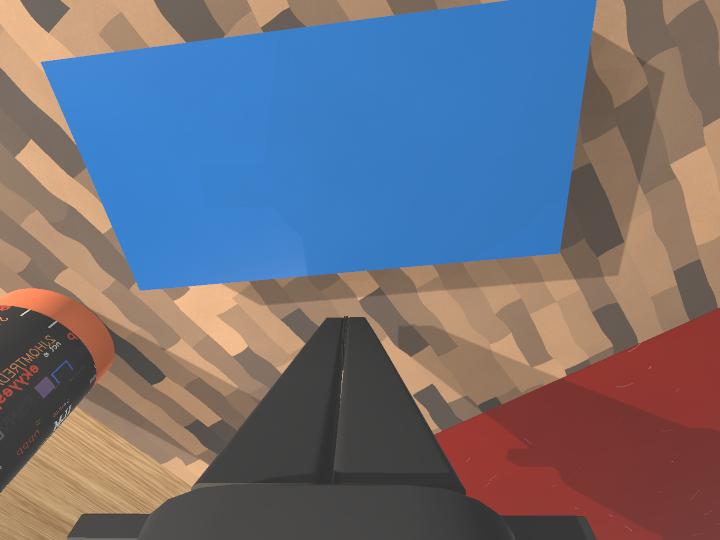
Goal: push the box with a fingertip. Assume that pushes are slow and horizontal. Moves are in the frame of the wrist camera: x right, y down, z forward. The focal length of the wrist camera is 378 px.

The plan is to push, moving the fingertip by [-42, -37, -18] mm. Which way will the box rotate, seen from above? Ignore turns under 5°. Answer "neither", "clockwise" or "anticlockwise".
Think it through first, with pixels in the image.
The push goes from [346, 328] to [232, 236].
In the image, it goes mostly left.
The center of mass is at [330, 158]. Projected to the push's height, it's at [328, 163].
The push's line passes below the center of mass.
Pushing left, below the center of mass, turns it clockwise.
Answer: clockwise

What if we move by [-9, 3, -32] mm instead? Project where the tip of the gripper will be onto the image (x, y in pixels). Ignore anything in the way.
[315, 351]

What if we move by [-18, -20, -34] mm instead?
[288, 282]
